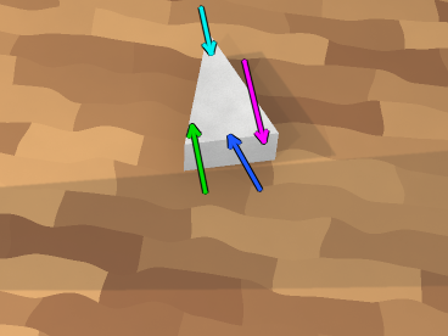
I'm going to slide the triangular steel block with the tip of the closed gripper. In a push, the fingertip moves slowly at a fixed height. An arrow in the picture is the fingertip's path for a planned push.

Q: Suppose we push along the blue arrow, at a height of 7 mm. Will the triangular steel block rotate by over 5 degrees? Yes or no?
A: No
